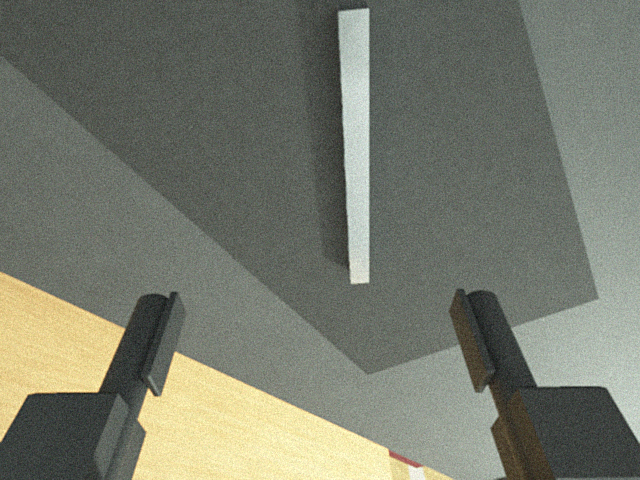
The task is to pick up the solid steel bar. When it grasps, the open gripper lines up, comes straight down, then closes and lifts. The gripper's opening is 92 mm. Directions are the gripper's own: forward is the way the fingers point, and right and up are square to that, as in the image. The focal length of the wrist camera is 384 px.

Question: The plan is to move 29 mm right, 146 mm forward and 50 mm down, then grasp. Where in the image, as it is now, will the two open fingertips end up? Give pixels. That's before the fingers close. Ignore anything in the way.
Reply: [293, 185] and [422, 184]

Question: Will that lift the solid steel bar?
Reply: No

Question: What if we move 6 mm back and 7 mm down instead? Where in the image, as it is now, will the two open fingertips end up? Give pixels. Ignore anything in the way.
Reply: [182, 330] and [452, 327]

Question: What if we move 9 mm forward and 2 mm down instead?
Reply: [190, 287] and [444, 284]

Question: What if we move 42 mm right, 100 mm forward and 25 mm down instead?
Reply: [310, 193] and [468, 191]

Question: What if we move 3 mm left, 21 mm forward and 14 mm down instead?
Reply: [196, 282] and [422, 279]

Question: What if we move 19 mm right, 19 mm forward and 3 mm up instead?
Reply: [245, 255] and [491, 253]

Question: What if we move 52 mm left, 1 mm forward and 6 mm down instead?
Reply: [39, 313] and [300, 311]

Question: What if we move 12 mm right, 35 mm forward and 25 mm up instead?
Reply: [224, 182] and [475, 180]

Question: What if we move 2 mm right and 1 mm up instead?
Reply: [188, 301] and [459, 298]
